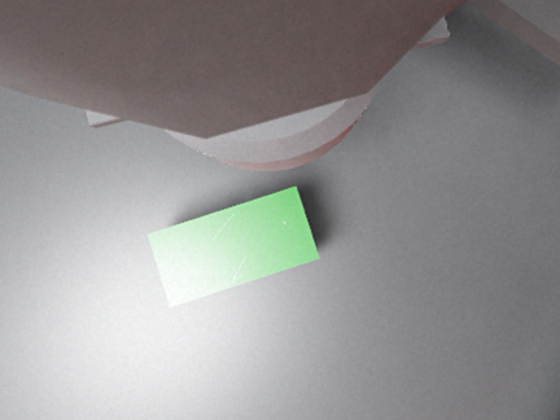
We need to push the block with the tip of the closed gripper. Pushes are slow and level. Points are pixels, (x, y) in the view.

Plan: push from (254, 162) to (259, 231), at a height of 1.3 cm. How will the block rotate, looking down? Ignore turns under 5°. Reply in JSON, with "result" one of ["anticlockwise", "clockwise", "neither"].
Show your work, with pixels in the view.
In the view, it goes mostly down.
The center of mass is at (238, 243).
The push's line passes right of the center of mass.
Pushing down, right of the center of mass, turns it clockwise.
Answer: {"result": "clockwise"}
